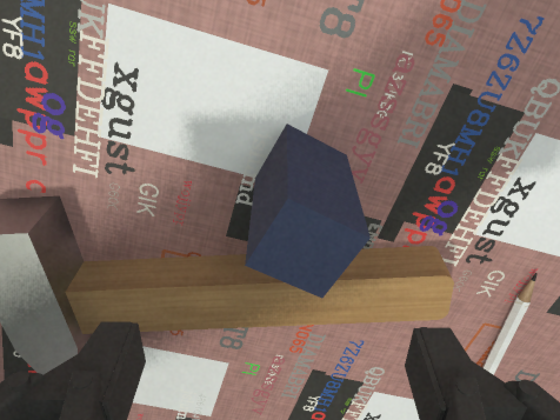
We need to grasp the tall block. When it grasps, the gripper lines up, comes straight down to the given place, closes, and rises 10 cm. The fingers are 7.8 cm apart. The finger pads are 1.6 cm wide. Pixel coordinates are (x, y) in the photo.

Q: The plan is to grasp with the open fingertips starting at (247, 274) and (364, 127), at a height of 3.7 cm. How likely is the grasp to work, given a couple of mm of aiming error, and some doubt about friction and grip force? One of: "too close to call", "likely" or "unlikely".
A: likely
